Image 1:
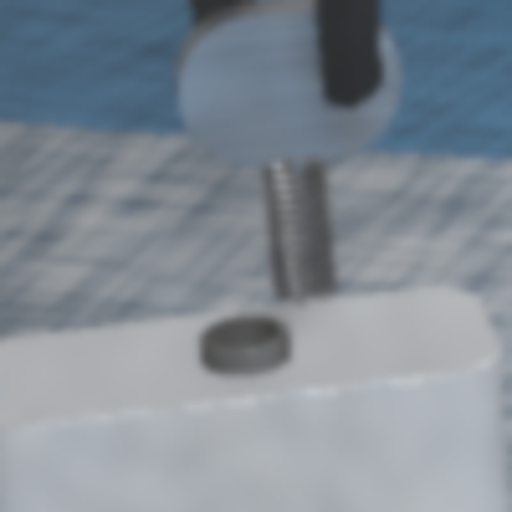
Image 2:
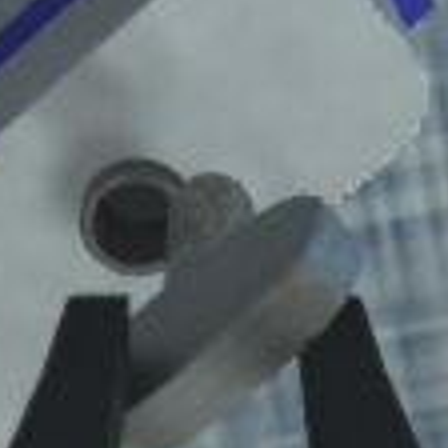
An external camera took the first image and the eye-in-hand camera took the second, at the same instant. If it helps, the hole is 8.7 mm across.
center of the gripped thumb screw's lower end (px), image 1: (305, 291)
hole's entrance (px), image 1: (244, 332)
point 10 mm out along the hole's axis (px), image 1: (236, 254)
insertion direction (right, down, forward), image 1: [0.08, 0.84, 0.54]
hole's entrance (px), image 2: (136, 224)
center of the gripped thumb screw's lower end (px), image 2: (211, 211)
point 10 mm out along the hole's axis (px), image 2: (130, 264)
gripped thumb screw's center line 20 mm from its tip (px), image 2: (210, 298)
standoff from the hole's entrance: 5.2 mm
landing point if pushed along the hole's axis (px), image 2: (211, 192)
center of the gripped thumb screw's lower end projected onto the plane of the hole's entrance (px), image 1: (308, 331)
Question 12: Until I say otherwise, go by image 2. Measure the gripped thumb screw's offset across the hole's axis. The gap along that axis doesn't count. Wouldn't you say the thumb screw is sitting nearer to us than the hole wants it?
Yes
